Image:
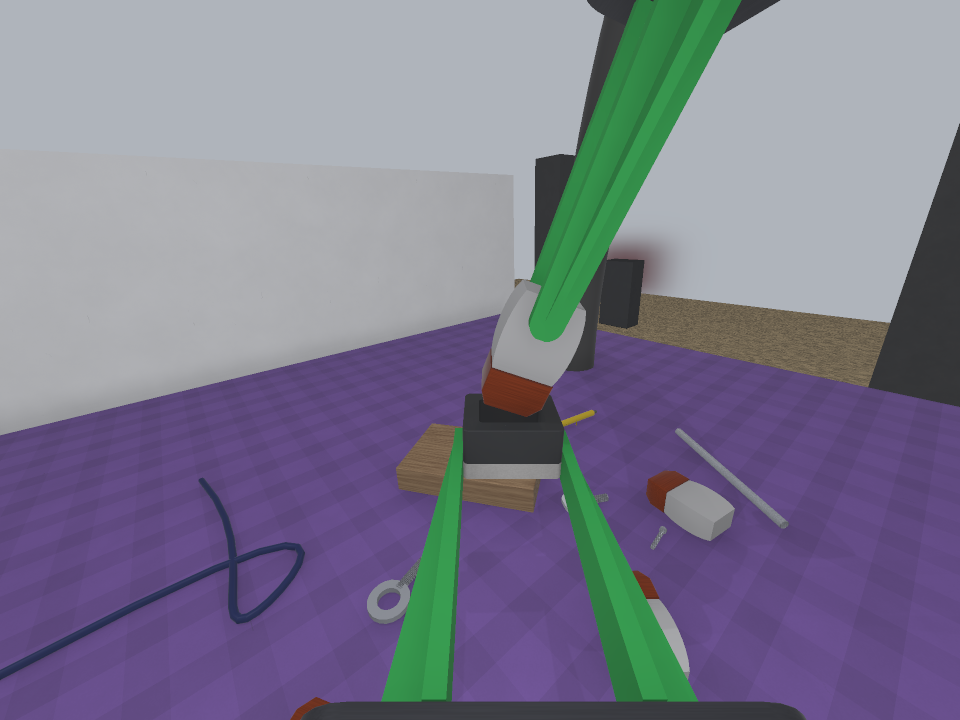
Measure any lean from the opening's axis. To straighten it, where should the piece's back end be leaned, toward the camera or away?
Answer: It should be leaned away from the camera.
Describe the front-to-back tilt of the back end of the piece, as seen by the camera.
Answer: Leaning toward the camera
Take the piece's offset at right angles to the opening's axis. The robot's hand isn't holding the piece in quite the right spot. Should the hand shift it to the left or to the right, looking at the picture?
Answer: It should shift it to the right.
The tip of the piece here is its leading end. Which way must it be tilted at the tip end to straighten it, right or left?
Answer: right
